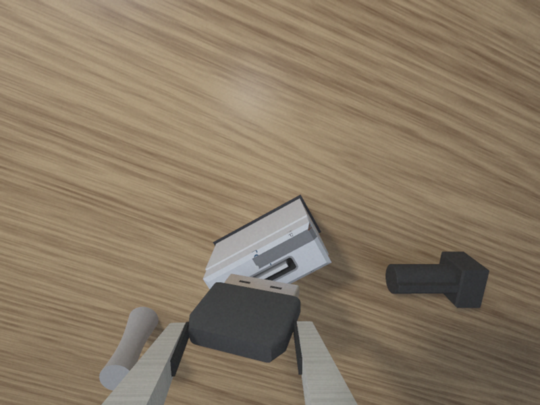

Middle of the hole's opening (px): (263, 278)
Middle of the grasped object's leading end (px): (263, 284)
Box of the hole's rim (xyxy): [230, 257, 296, 298]
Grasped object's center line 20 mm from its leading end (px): (245, 315)
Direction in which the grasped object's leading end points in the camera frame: [0.32, -0.38, 0.87]
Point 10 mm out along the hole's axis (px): (262, 288)
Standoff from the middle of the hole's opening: 9.1 mm
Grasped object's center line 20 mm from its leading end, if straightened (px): (263, 308)
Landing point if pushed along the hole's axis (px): (264, 275)

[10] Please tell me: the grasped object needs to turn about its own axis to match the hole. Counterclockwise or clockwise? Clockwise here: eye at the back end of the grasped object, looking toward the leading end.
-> Counterclockwise

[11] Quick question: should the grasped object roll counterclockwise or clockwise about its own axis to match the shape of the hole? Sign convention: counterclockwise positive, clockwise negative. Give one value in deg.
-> 29

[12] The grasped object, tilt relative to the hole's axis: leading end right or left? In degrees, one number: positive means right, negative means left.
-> 19

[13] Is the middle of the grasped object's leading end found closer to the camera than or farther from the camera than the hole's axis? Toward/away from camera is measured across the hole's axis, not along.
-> Closer

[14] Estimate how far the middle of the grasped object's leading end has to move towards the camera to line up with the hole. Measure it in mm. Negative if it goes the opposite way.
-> -1.6

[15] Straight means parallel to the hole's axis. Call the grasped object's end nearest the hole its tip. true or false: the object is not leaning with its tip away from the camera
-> true
